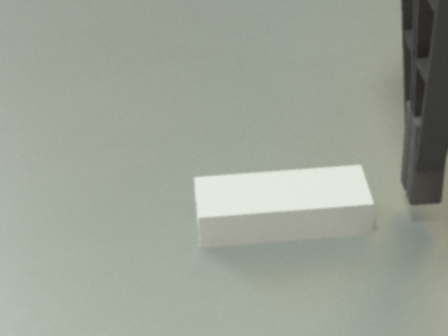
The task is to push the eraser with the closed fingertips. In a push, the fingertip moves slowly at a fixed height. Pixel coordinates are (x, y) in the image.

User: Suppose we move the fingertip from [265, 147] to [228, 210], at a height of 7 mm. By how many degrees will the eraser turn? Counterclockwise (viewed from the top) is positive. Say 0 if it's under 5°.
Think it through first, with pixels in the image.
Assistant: In the image, it goes mostly down.
The center of mass is at [282, 205].
The push's line passes left of the center of mass.
Pushing down, left of the center of mass, turns it counterclockwise.
Answer: 35
